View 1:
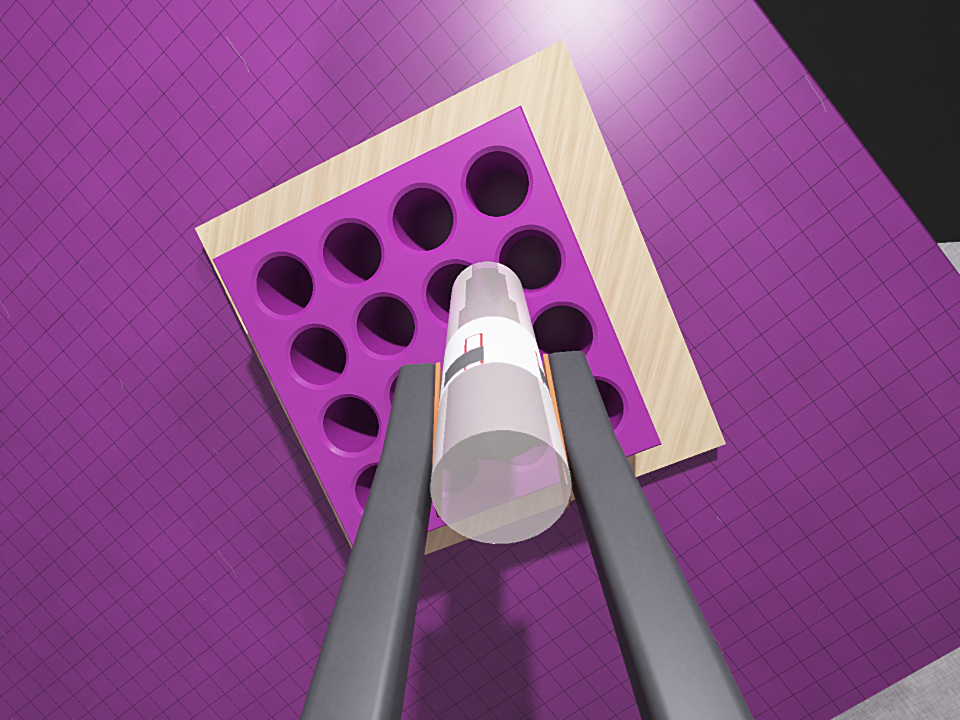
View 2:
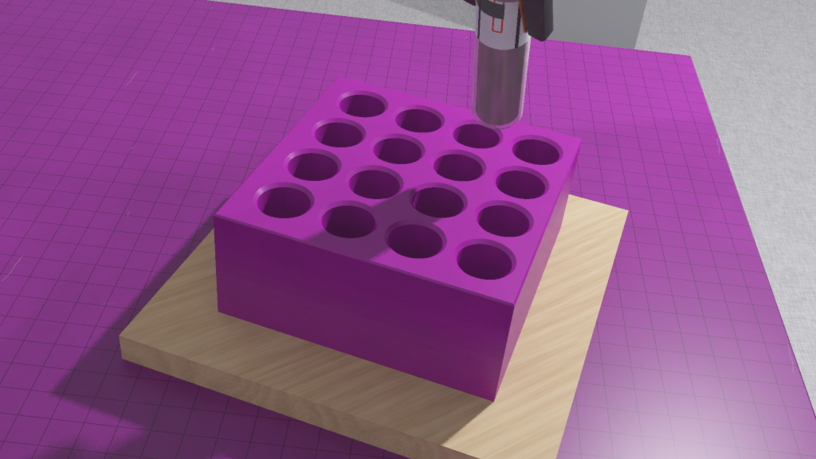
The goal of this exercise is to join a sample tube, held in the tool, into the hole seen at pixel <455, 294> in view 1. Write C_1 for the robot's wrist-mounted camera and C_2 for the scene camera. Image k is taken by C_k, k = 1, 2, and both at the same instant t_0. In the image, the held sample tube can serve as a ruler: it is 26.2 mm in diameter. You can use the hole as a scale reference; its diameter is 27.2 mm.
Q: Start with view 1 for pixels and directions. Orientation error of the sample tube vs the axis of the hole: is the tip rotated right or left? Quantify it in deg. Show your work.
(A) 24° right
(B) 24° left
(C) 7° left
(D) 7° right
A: Tip at (487,296)
50 mm back along its center line: (491,353)
If it were straight, that would be at (470,304)
The difference has a component of 20.3 px right
At about 3.55 px/mm, that's 20.3 / 3.55 = 5.7 mm
Its rear end leans asin(5.7 / 50) = 7° that way, so its tip points left
Answer: C
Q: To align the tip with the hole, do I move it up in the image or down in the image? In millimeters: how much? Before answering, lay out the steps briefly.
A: Tip at (487,296), hole at (455,294)
Gap along the axis ≈ 42.3 mm
Pushed straight in, it lands at (496,291)
Its miss has a component of 3.5 px up in the image
Scale that way ≈ 2.29 px/mm
Offset = 3.5 / 2.29 = 1.5 mm
Answer: down, 1.5 mm
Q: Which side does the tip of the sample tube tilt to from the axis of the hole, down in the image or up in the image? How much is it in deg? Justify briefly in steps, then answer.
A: Tip at (487,296)
50 mm back along its center line: (491,353)
If it were straight, that would be at (470,304)
The difference has a component of 49.1 px down in the image
At about 3.55 px/mm, that's 49.1 / 3.55 = 13.8 mm
Its rear end leans asin(13.8 / 50) = 16° that way, so its tip points up in the image
Answer: up, 16°
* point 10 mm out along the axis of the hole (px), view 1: (451,295)
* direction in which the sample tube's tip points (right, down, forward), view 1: [-0.01, -0.43, 0.90]
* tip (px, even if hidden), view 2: (496,111)
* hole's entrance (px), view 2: (458,165)
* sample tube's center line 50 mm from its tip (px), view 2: (502,38)
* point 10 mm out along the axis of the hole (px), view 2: (460,149)
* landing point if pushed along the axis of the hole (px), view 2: (485,178)
